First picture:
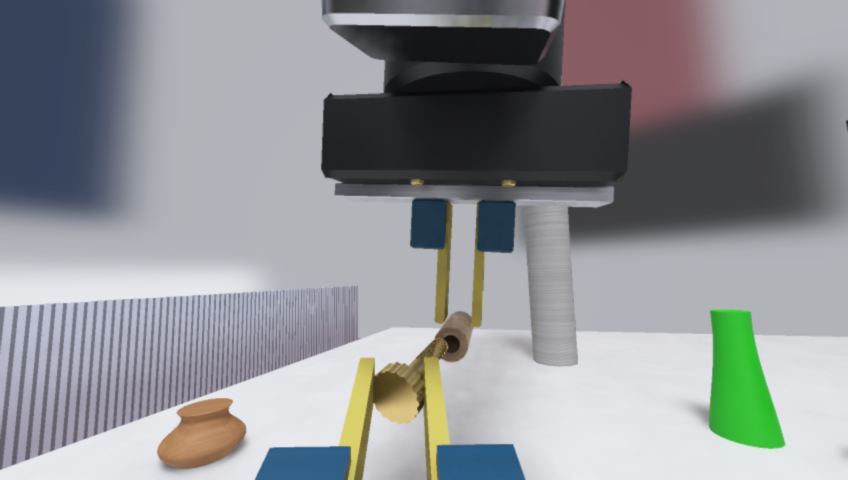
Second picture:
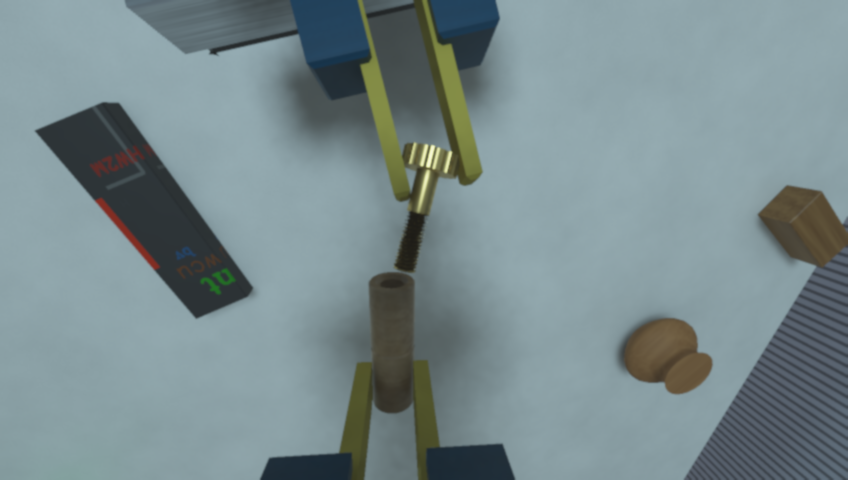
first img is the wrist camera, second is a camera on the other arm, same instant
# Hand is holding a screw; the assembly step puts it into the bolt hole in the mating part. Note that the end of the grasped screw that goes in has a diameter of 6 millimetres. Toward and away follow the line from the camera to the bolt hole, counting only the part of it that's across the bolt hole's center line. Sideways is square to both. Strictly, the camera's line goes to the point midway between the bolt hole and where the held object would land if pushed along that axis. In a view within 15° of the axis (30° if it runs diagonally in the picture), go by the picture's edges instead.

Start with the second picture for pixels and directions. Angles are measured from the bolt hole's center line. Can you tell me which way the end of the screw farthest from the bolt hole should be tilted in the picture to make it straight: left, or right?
Left
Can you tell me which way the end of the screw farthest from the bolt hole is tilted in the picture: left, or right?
Right
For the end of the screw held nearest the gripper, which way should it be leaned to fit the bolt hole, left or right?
left
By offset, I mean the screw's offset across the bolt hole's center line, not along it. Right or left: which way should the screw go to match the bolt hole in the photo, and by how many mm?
Left, 3.1 mm
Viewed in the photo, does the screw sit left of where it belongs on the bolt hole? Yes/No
No
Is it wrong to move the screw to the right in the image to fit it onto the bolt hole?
Yes
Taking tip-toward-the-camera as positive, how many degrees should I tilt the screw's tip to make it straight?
-13 degrees
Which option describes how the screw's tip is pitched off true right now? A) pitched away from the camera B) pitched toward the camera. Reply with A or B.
B
